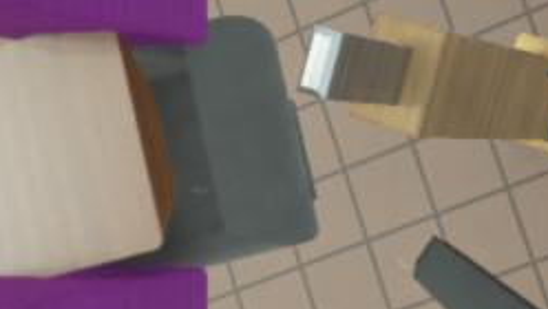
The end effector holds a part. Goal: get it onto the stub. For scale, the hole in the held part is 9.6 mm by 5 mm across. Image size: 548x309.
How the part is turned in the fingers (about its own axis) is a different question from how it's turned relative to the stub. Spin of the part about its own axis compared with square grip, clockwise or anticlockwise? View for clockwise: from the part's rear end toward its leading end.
Anticlockwise
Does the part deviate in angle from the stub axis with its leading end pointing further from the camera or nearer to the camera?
Further
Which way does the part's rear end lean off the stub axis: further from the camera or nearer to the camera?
Nearer
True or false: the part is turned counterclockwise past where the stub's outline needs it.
True
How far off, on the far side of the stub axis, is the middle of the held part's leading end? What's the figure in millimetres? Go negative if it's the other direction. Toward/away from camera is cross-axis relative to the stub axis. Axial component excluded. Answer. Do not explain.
4
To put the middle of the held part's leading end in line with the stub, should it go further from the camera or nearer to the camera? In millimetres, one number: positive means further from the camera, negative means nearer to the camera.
-4
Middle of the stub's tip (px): (315, 61)
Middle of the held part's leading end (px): (275, 157)
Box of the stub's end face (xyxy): [301, 33, 330, 89]
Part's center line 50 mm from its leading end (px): (48, 155)
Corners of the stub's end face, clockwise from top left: (315, 33), (330, 38), (316, 89), (301, 85)
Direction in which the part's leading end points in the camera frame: [0.30, 0.00, 0.95]
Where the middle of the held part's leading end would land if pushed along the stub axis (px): (283, 157)
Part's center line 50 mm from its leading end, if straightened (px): (24, 161)
